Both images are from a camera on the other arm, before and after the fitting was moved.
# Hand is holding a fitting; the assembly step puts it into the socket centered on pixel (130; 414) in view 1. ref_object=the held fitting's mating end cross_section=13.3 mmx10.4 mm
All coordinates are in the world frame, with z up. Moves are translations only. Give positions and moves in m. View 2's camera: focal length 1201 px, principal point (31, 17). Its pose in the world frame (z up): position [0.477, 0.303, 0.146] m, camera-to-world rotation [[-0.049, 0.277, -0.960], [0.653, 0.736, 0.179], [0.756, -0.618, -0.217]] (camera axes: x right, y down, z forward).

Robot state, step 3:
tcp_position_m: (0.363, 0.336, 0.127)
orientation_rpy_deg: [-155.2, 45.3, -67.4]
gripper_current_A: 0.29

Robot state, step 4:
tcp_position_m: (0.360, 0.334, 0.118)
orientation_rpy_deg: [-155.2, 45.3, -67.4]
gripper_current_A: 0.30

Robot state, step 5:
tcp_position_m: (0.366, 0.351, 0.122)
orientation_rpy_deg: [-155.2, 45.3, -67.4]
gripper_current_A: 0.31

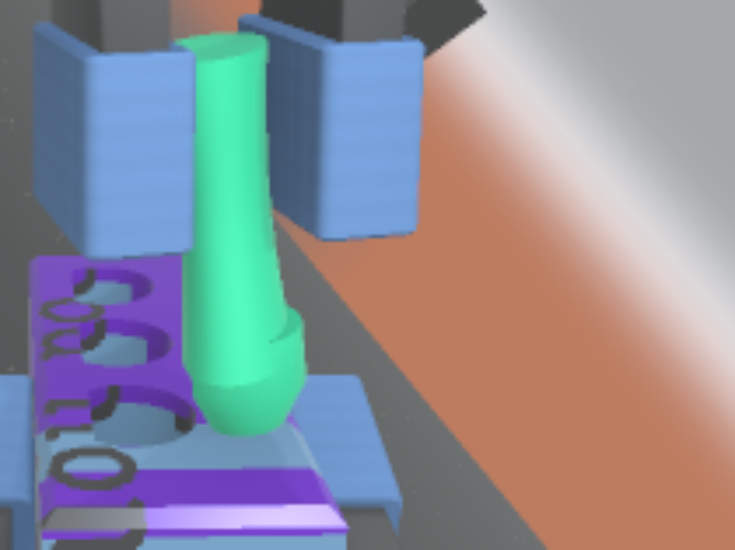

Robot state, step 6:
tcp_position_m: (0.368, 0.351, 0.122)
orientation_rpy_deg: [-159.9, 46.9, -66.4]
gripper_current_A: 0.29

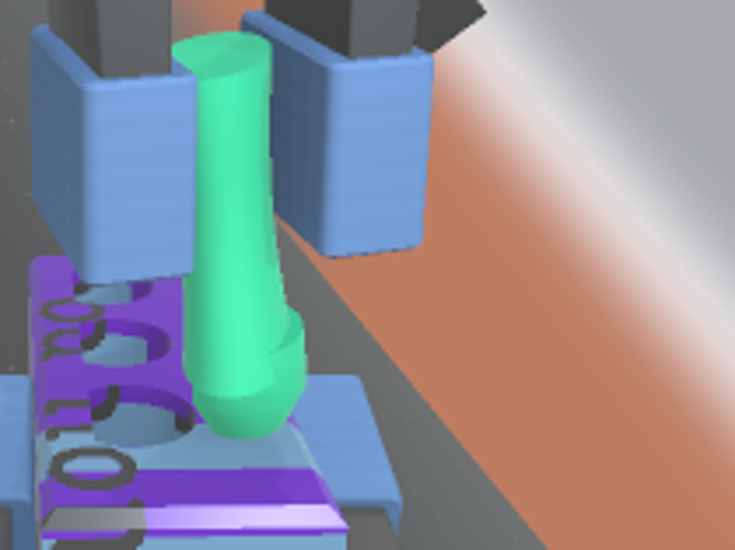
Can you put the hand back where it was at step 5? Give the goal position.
(0.366, 0.351, 0.122)
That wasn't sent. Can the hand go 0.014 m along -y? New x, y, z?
(0.368, 0.337, 0.122)
